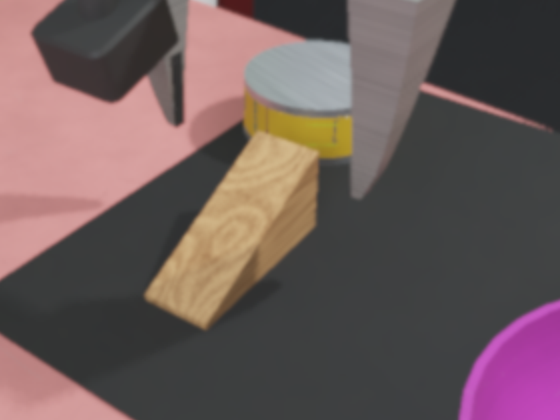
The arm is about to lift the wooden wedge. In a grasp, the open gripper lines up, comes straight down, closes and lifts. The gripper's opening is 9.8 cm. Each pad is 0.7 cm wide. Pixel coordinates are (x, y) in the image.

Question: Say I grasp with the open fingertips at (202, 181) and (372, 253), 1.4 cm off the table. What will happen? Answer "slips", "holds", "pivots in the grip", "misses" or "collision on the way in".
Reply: holds
